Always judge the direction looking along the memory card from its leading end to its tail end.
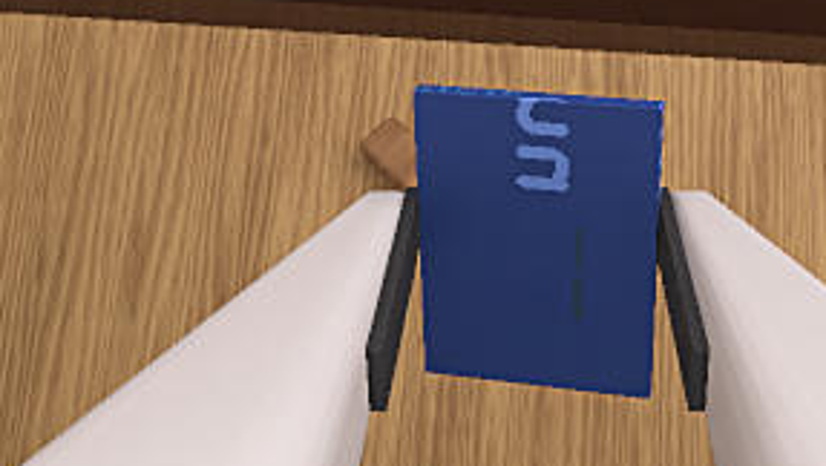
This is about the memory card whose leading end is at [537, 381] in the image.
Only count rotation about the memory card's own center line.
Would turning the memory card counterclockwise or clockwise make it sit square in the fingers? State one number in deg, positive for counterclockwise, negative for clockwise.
-12
